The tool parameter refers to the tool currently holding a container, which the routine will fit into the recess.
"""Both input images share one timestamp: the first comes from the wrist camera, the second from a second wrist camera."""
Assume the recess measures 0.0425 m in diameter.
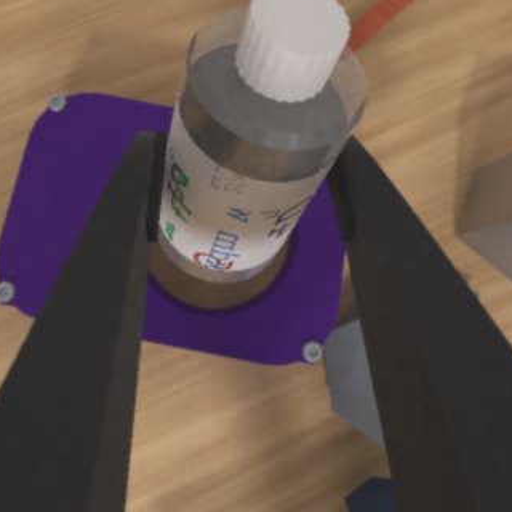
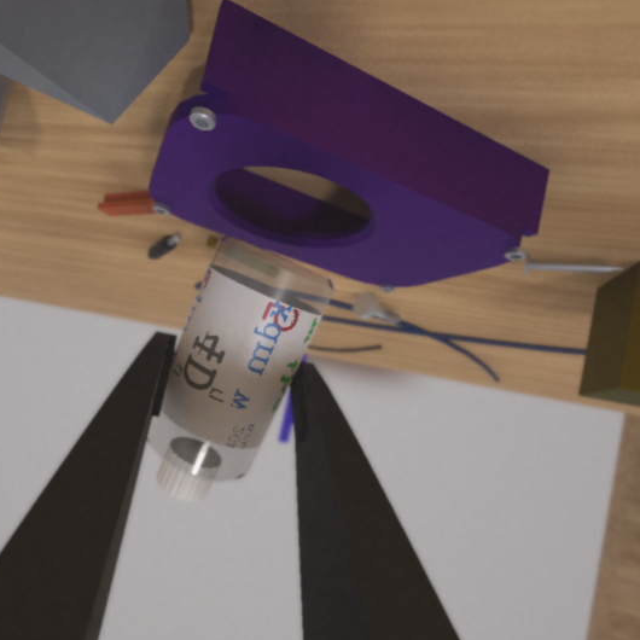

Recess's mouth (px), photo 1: (215, 229)
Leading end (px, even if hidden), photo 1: (217, 223)
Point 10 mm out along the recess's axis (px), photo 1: (217, 225)
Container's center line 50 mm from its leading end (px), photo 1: (264, 107)
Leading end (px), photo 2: (280, 257)
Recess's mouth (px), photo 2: (290, 214)
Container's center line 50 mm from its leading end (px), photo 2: (211, 416)
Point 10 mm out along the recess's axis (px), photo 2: (282, 249)
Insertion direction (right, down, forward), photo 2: [0.22, -0.97, 0.07]
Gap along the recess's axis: 12.0 mm
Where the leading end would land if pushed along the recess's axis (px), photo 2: (290, 214)
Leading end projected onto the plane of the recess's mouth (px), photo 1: (215, 228)
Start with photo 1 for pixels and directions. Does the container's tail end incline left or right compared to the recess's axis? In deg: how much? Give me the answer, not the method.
Right, 8°
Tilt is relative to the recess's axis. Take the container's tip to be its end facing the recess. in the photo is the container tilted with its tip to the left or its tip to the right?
left
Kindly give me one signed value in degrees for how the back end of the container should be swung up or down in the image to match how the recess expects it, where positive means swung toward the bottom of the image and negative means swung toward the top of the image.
+20°
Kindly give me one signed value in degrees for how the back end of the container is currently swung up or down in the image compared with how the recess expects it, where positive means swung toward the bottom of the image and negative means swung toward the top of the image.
-20°
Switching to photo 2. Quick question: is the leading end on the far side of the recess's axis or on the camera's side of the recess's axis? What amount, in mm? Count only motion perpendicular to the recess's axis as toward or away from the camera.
Far side, 0.3 mm
